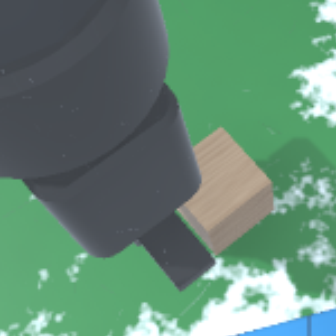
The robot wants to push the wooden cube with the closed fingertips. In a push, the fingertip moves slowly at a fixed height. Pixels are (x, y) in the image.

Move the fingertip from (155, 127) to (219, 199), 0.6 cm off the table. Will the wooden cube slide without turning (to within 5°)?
Yes
